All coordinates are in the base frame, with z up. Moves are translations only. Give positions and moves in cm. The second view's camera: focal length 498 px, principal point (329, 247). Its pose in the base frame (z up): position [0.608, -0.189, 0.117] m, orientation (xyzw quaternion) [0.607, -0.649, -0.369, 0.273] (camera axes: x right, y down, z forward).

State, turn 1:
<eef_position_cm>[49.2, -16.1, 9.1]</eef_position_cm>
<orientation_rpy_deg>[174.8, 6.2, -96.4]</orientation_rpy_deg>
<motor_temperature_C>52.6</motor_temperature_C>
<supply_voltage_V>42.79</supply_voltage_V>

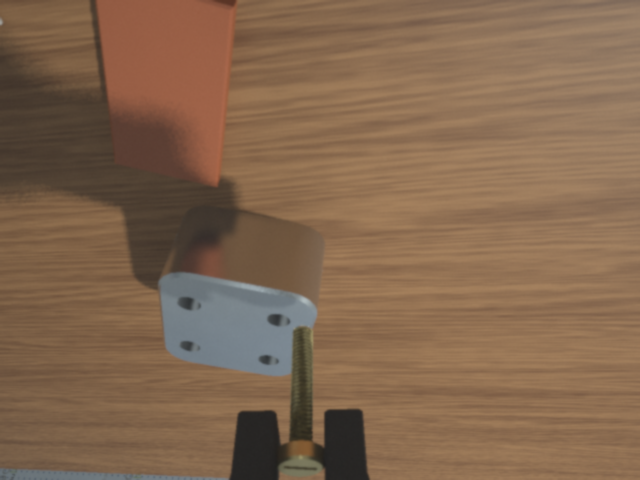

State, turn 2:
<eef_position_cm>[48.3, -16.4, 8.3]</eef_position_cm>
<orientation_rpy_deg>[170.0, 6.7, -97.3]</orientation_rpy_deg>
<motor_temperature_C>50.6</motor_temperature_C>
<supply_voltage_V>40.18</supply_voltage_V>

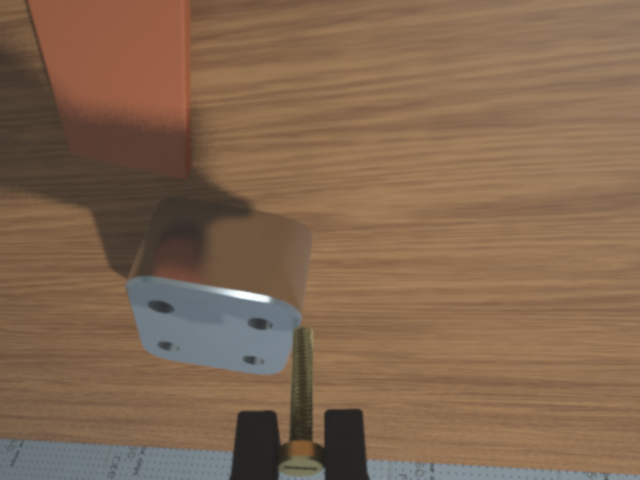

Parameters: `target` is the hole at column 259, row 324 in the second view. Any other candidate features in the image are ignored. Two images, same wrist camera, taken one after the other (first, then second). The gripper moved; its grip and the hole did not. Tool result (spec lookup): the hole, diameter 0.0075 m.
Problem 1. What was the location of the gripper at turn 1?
[49.2, -16.1, 9.1]
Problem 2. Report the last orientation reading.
[170.0, 6.7, -97.3]
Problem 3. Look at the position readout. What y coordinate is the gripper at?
-16.4
